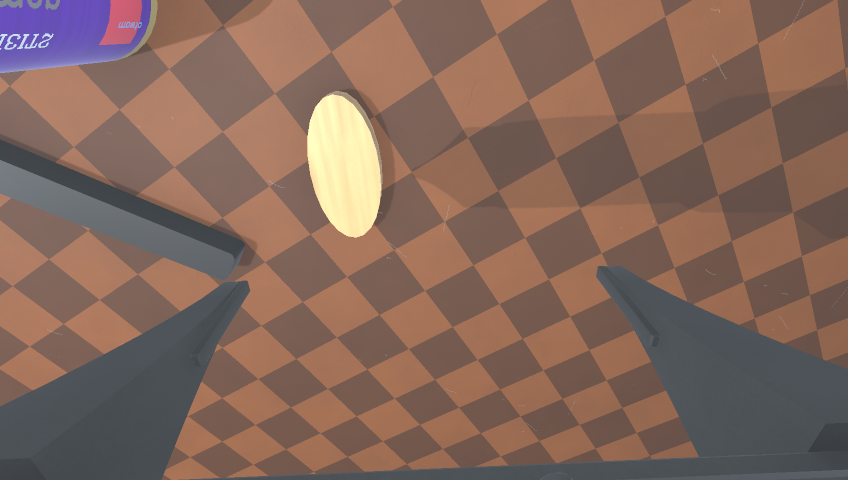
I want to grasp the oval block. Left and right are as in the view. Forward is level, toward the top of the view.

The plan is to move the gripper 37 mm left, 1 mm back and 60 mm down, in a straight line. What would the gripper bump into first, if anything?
Nothing
